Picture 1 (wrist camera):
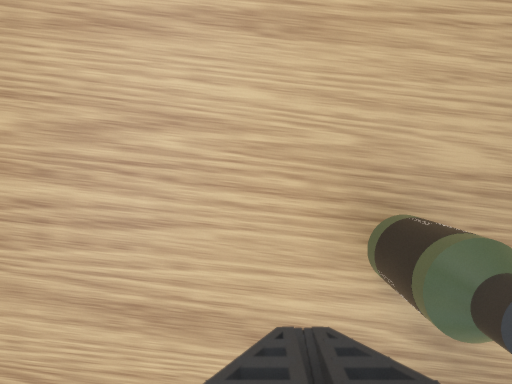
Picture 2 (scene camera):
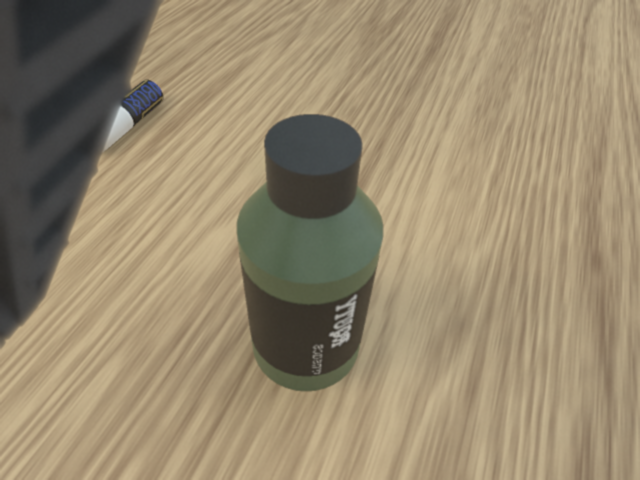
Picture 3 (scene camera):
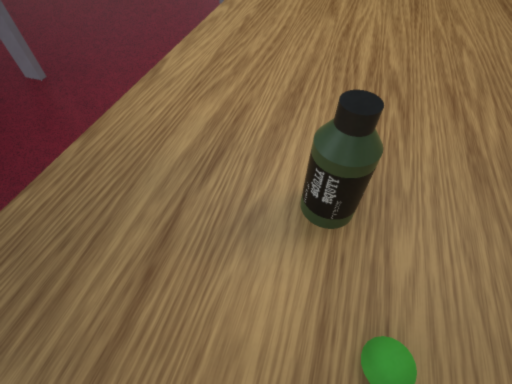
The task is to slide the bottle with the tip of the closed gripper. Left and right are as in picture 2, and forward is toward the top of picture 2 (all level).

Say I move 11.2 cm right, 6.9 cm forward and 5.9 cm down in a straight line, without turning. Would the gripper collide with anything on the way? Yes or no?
No
